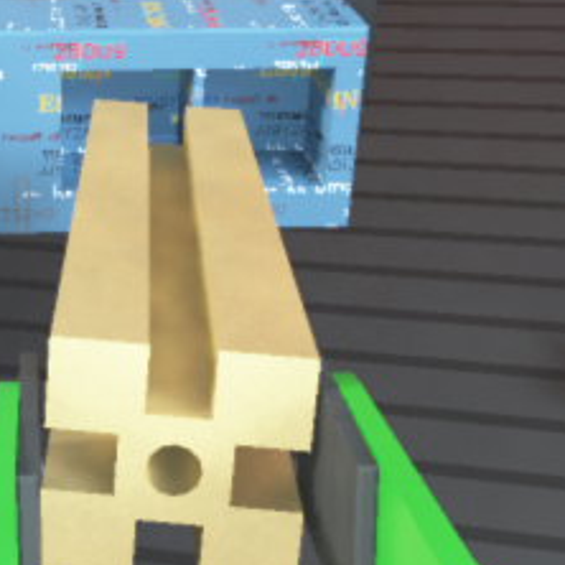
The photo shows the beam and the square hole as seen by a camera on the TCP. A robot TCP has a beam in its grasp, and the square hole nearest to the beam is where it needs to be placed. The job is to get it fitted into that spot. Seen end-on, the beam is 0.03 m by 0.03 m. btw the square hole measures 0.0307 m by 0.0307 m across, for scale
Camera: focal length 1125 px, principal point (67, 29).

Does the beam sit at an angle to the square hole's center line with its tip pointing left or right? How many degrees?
right, 5 deg
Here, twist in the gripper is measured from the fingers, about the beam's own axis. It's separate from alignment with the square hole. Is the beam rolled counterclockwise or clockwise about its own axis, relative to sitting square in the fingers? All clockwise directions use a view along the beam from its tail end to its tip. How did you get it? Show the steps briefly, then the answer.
Across its tip, its midline runs from (90, 168) to (233, 179)
Square in the fingers, that would run from (89, 174) to (233, 174)
So it's rolled about 5° clockwise
Final answer: clockwise
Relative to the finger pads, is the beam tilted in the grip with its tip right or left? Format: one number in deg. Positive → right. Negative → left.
5
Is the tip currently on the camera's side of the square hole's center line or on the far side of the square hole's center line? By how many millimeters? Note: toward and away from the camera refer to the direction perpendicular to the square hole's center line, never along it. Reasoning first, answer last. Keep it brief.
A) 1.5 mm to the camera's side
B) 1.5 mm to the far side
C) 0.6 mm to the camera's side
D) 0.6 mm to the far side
Tip at (161, 174), square hole at (126, 130)
Gap along the axis ≈ 27.4 mm
Pushed straight in, it lands at (145, 119)
Its miss has a component of 5.7 px towards the camera
Scale that way ≈ 3.89 px/mm
Offset = 5.7 / 3.89 = 1.5 mm
Final answer: A
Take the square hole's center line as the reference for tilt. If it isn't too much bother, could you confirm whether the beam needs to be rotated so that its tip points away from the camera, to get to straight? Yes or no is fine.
No
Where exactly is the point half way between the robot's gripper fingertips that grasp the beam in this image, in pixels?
(169, 425)
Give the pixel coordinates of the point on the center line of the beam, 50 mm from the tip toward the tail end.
(165, 267)
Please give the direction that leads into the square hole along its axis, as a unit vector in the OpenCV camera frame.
[-0.06, -0.34, 0.94]
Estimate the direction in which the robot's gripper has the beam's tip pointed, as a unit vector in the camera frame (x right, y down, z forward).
[0.07, -0.18, 0.98]
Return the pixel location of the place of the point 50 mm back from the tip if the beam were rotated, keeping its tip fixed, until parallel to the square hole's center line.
(202, 311)
